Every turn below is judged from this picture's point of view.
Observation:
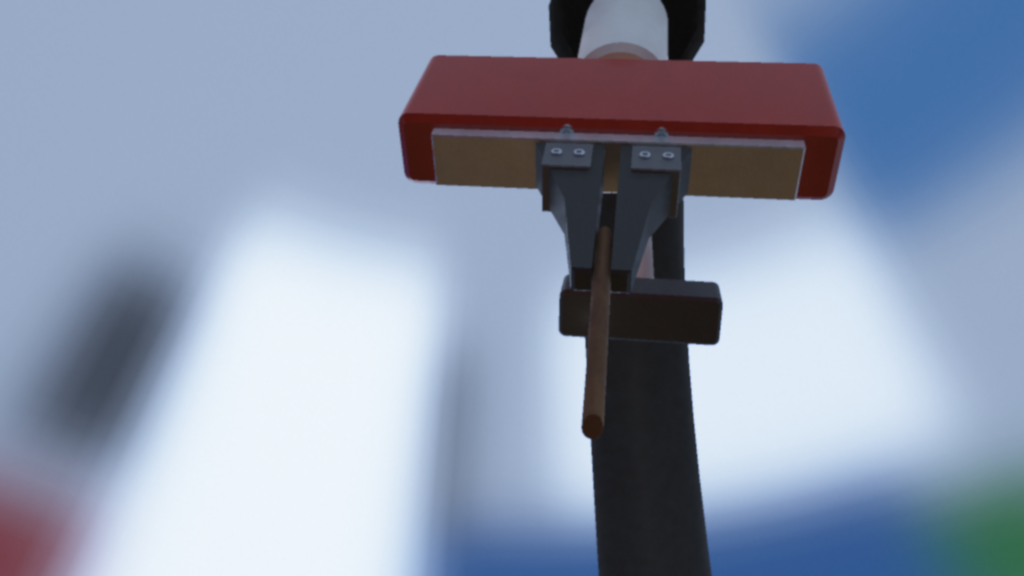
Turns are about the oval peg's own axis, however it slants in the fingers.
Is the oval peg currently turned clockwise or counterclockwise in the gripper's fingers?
Clockwise
